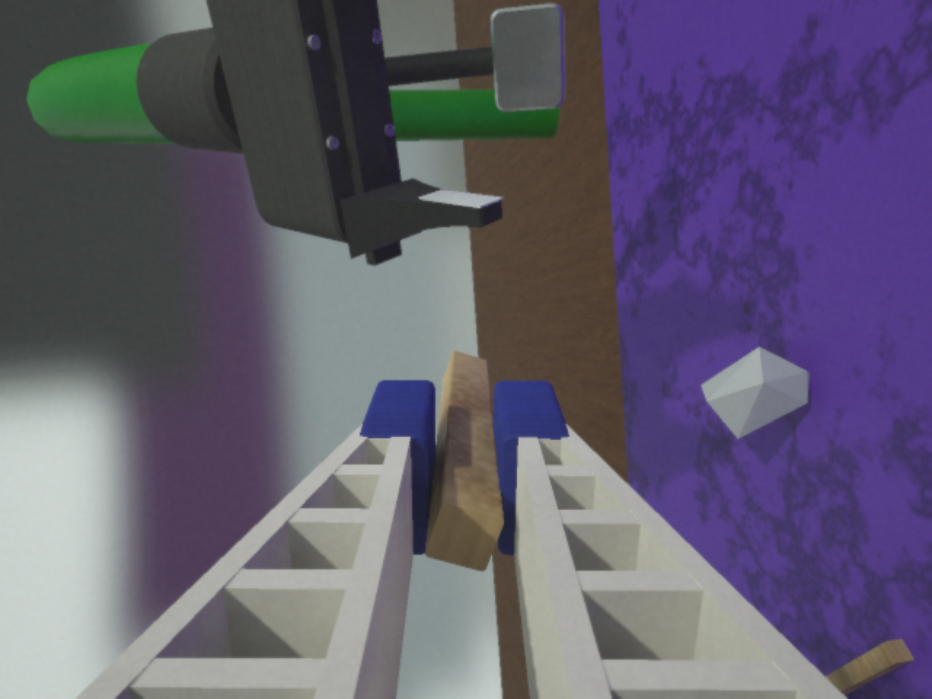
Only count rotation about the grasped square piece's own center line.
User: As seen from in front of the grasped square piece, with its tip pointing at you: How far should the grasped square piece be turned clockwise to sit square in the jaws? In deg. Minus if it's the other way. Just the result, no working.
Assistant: 17
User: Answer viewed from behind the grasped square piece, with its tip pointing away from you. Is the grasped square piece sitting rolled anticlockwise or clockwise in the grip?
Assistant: clockwise
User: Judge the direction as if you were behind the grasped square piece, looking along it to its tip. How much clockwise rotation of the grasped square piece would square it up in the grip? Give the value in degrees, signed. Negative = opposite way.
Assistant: -17
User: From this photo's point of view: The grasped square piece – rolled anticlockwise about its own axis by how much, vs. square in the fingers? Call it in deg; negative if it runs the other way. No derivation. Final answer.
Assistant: -17
